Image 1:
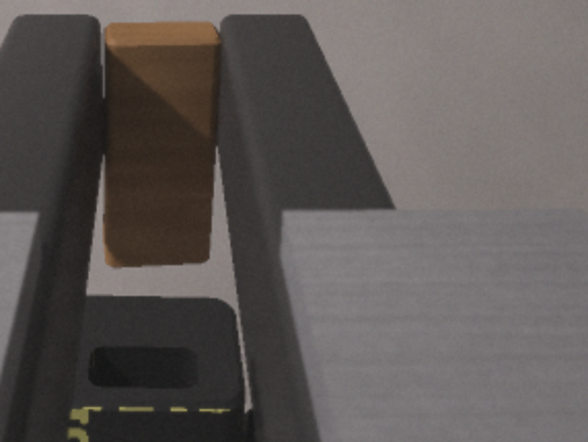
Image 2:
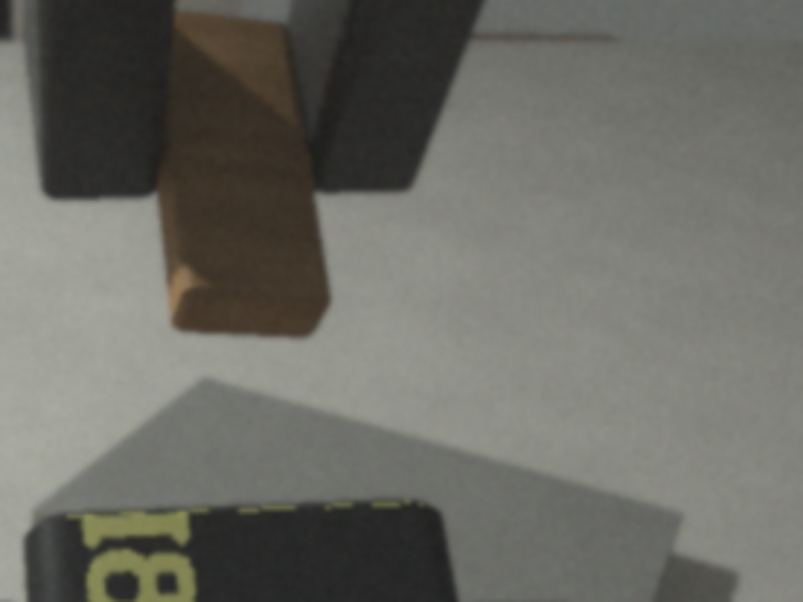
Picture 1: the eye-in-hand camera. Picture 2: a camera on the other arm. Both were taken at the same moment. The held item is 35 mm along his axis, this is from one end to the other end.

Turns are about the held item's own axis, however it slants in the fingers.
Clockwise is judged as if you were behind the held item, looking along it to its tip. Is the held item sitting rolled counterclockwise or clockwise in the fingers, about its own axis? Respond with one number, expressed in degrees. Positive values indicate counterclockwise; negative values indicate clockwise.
7
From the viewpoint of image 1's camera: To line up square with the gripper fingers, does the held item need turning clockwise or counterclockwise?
clockwise
